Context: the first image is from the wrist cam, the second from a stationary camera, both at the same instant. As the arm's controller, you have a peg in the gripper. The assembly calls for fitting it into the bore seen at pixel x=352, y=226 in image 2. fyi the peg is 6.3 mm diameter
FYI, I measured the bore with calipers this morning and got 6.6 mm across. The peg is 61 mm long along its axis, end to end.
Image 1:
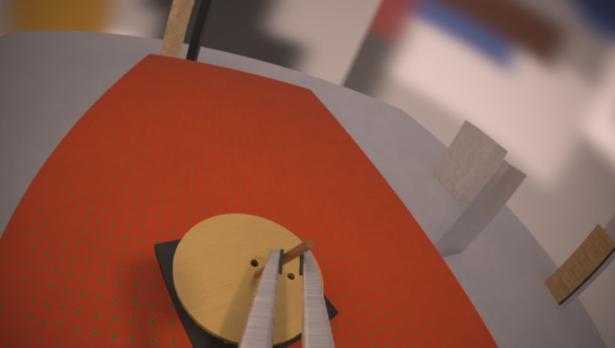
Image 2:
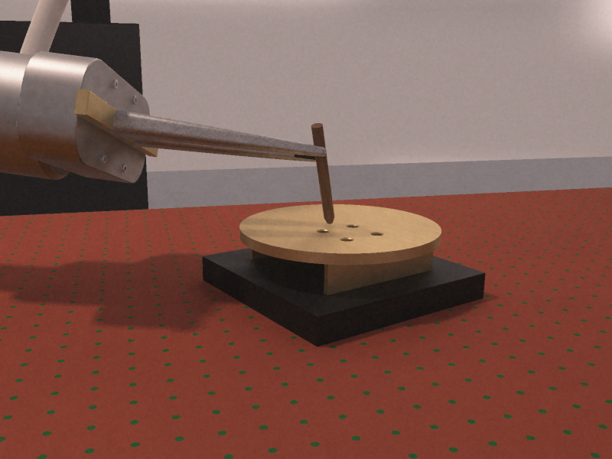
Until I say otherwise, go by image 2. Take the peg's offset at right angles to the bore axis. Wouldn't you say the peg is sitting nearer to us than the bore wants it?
Yes

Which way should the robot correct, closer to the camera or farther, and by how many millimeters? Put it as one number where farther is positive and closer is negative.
+1.7 mm

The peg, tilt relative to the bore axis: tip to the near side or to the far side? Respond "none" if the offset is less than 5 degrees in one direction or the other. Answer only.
Far side

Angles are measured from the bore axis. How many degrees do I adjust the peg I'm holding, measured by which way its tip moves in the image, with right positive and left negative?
-7°

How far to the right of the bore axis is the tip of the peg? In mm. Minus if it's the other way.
-13.2

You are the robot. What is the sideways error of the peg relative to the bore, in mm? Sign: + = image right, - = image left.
-13.2 mm
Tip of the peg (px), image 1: [255, 275]
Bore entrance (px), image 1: [254, 262]
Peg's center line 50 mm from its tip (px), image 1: [297, 251]
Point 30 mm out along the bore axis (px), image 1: [264, 239]
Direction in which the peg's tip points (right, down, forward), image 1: [-0.64, 0.57, 0.52]
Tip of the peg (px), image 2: [329, 222]
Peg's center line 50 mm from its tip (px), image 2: [319, 144]
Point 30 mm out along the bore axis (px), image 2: [353, 175]
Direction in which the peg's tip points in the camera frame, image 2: [0.13, 0.84, 0.53]
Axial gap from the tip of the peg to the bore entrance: 2.4 mm
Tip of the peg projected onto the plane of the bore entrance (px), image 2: [329, 226]
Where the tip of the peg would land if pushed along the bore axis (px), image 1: [254, 277]

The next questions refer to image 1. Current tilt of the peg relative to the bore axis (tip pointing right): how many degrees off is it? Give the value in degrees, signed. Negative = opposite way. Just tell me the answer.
-20

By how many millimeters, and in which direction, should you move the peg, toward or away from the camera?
12.6 mm away from the camera

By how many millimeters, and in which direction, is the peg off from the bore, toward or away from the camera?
12.6 mm toward the camera
